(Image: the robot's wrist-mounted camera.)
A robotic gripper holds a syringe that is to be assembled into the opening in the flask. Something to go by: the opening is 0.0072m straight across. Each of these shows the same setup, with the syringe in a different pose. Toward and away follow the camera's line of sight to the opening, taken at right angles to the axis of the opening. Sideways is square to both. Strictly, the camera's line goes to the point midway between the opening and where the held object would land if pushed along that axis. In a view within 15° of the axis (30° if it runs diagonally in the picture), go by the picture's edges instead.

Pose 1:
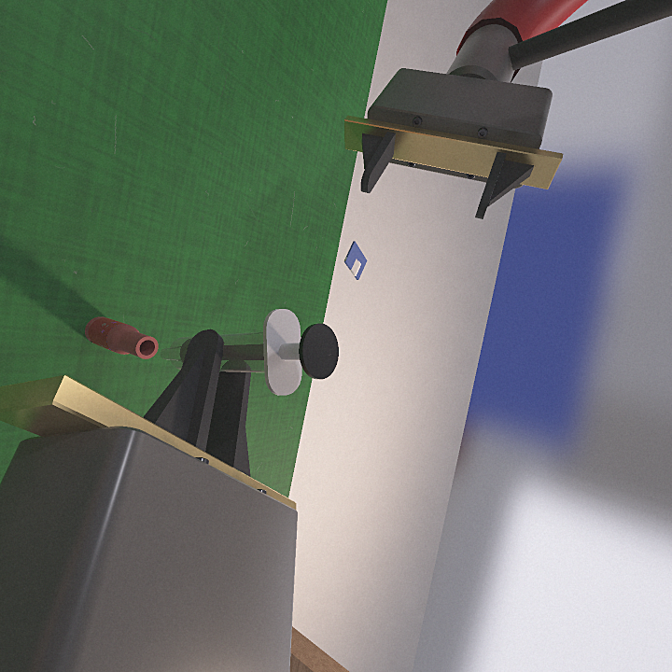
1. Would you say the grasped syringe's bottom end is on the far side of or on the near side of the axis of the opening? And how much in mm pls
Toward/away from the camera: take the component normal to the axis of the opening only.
Near side, 1.3 mm

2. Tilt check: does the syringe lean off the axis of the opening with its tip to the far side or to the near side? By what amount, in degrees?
Far side, 7.9°

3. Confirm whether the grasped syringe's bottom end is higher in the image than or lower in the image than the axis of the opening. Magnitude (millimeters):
Higher, 0.2 mm

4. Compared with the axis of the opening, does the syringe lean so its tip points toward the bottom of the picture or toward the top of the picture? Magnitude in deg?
Down, 10.5°

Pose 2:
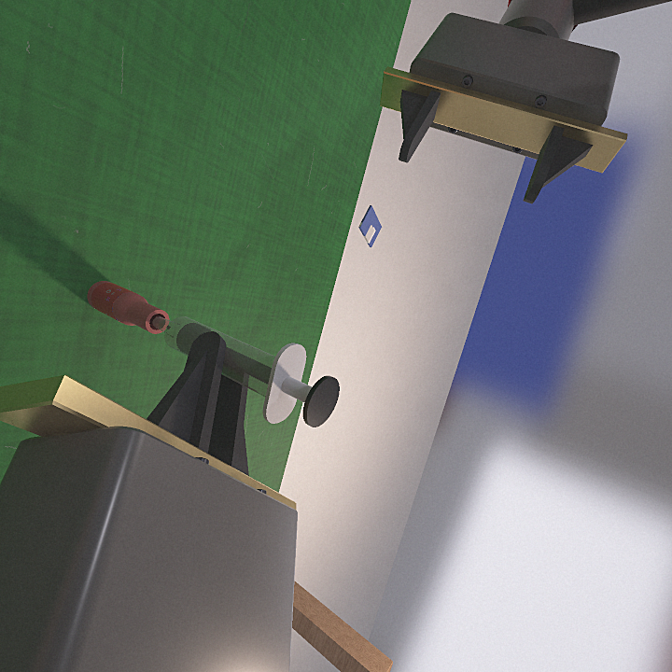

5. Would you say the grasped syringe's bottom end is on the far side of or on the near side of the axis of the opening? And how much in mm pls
0.0 mm

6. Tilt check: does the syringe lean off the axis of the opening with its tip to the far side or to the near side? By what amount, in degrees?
0.0°

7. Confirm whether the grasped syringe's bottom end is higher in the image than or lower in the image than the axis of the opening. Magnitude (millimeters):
0.0 mm

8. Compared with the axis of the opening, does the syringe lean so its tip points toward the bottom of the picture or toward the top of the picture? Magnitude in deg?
0.0°

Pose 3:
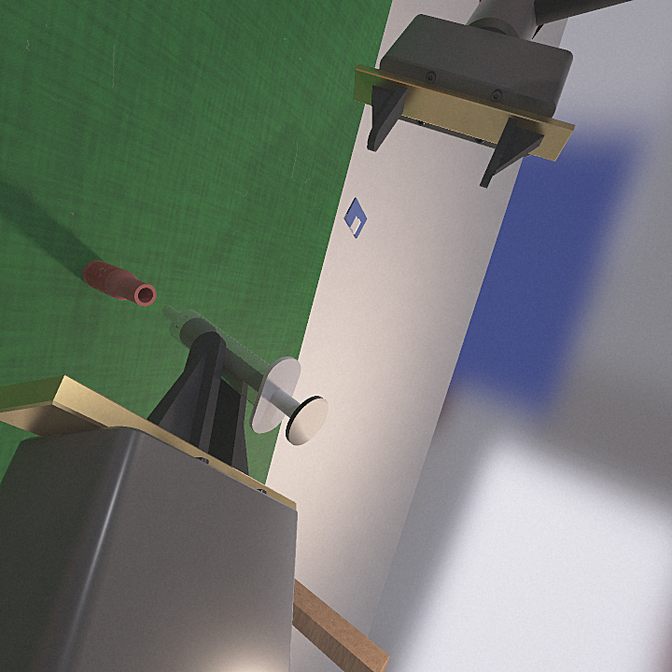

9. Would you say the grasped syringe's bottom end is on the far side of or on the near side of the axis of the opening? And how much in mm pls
Near side, 3.2 mm

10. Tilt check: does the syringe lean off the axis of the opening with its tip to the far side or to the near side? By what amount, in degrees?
Far side, 2.1°

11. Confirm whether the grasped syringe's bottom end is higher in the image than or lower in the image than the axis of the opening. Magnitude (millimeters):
Lower, 2.3 mm

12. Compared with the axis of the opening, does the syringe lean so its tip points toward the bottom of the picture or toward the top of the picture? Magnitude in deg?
Up, 8.4°

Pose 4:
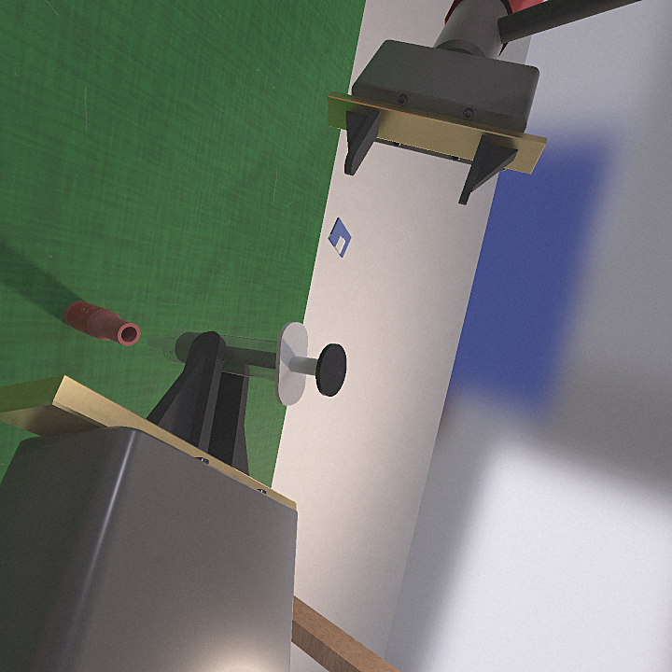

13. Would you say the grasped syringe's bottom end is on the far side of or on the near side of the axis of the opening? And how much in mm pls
Near side, 3.3 mm

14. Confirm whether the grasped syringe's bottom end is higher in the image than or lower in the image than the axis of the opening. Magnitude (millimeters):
Higher, 0.6 mm

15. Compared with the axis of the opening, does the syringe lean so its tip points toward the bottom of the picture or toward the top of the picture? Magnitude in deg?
Down, 7.7°

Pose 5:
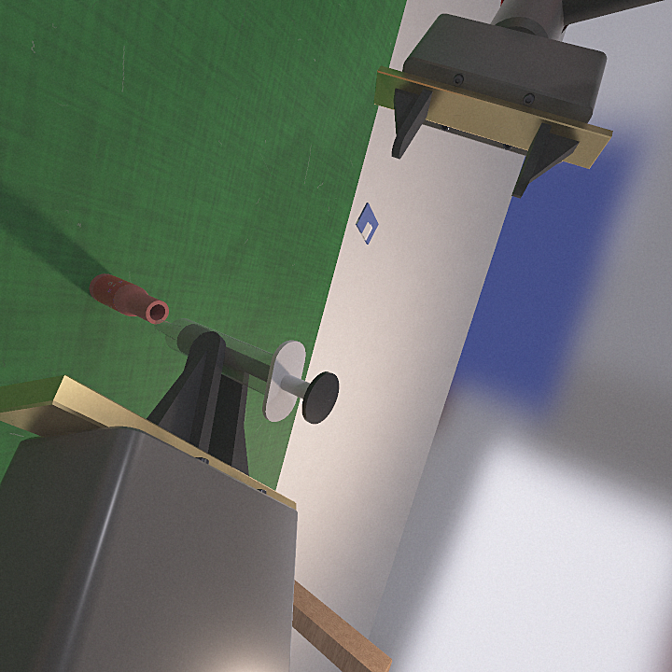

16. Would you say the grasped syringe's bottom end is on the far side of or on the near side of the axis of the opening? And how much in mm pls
Near side, 0.9 mm

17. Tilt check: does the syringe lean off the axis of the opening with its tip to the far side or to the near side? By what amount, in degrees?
Far side, 1.7°

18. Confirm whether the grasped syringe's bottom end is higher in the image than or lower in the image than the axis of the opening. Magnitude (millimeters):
Lower, 4.3 mm

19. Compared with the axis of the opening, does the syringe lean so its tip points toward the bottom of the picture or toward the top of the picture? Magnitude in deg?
Down, 1.1°

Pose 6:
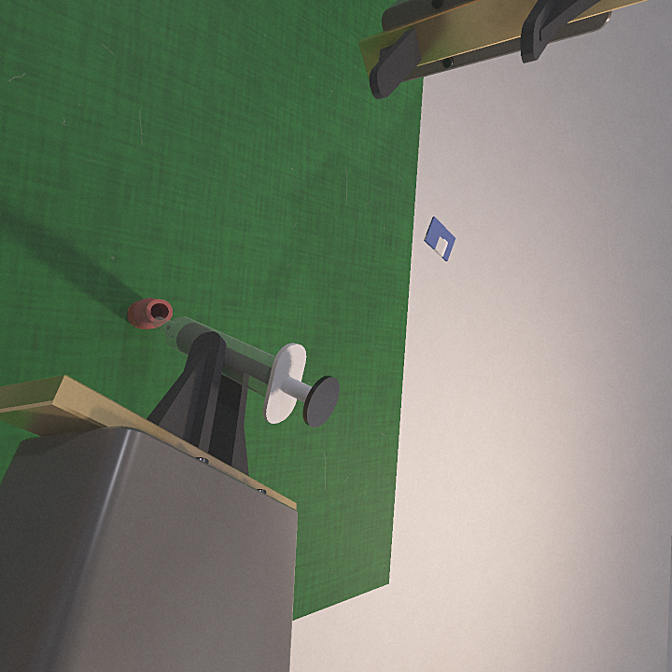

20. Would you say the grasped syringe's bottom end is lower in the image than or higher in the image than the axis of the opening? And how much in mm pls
Lower, 4.5 mm

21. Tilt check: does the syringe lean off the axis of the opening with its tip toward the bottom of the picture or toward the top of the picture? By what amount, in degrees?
Up, 16.9°

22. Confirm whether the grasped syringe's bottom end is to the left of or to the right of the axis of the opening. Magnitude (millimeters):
Left, 1.4 mm

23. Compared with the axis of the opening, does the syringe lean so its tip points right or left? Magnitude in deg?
Left, 21.6°

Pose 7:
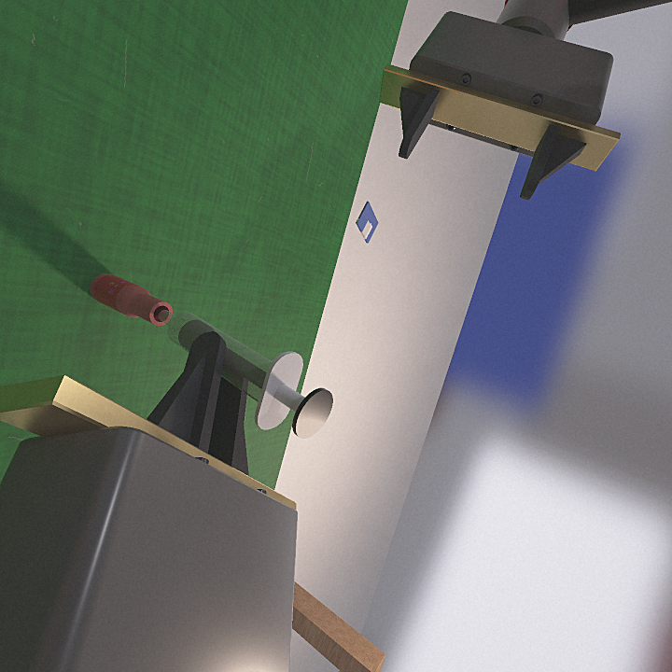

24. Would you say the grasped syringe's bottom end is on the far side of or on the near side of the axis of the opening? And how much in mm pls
Near side, 0.2 mm

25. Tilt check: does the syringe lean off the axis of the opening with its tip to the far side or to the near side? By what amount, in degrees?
Far side, 2.4°

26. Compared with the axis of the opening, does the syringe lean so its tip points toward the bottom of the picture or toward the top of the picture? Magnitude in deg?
Up, 5.2°

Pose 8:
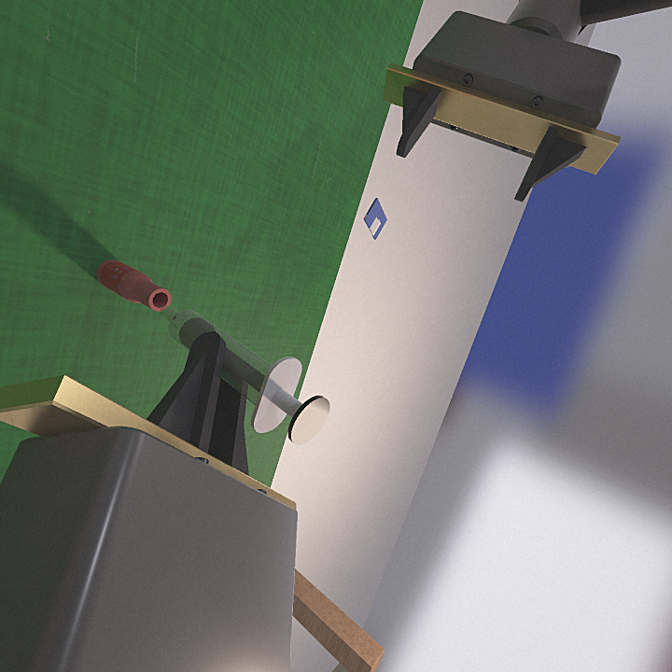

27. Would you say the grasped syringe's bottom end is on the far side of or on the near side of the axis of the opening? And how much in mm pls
Near side, 3.4 mm

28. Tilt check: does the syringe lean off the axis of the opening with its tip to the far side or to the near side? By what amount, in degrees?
Far side, 0.3°

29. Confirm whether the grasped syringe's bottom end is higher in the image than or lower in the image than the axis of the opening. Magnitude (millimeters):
Lower, 2.8 mm

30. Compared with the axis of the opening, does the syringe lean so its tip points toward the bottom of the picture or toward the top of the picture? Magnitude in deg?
Up, 5.0°
